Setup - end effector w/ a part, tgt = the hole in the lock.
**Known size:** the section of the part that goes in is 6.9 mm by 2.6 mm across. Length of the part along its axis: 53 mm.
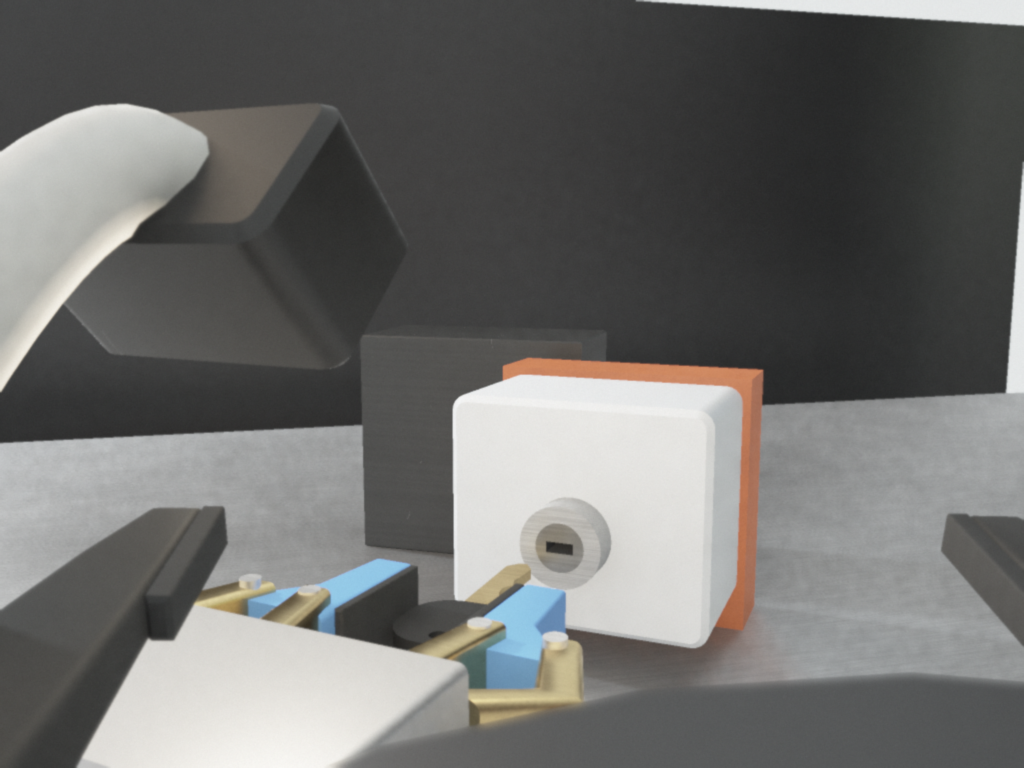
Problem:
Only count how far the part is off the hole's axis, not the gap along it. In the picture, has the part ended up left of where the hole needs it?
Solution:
Yes
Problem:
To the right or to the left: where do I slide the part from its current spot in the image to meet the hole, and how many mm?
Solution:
To the right, 8.5 mm
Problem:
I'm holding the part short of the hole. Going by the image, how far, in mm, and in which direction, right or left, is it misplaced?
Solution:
8.5 mm, left
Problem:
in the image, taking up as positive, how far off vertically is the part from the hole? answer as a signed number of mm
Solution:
-5.5 mm
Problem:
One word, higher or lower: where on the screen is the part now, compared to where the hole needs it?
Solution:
lower
